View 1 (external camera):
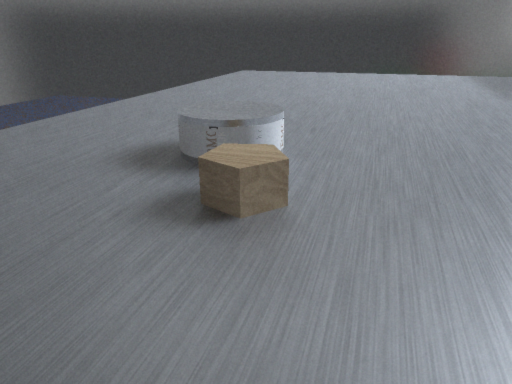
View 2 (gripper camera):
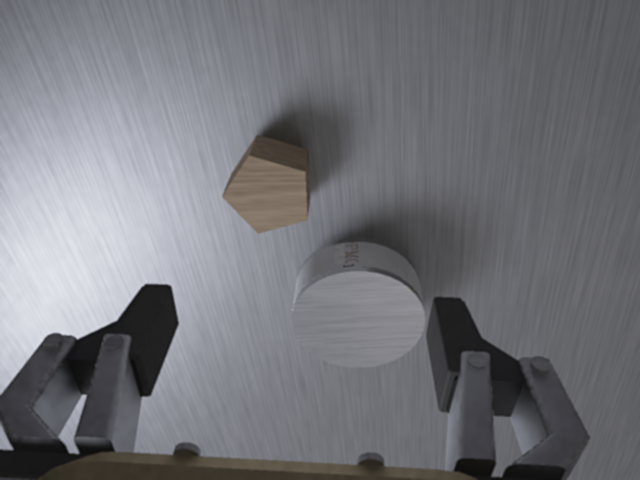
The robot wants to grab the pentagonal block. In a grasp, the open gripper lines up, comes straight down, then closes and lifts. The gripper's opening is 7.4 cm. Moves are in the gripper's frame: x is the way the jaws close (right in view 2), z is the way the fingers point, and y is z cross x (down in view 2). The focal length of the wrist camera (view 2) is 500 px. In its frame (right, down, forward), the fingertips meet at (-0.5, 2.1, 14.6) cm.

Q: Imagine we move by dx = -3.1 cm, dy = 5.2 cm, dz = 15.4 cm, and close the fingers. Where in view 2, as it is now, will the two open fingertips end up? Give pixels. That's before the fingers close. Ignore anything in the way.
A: (209, 194) and (331, 199)

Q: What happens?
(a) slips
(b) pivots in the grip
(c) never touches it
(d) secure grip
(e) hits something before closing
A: d

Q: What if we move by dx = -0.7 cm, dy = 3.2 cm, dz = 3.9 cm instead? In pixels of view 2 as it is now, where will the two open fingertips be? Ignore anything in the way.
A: (197, 297) and (385, 306)

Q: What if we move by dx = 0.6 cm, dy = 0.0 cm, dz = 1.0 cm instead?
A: (203, 282) and (443, 293)

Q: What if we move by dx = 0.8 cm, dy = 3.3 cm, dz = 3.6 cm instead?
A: (234, 307) and (425, 316)

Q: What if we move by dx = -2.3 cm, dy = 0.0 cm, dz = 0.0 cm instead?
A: (97, 301) and (348, 312)
